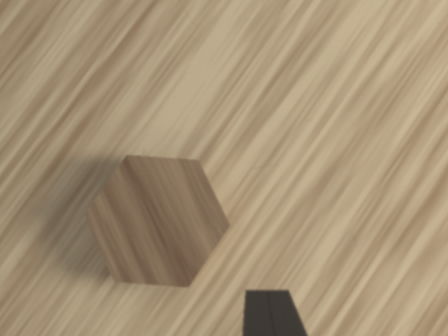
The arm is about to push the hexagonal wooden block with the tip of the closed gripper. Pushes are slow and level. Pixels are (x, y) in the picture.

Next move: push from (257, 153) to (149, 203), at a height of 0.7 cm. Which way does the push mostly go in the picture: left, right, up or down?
left

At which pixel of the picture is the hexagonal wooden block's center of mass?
(159, 220)

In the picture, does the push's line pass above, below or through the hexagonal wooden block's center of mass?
Above it

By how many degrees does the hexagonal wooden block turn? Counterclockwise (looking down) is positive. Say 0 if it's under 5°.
15
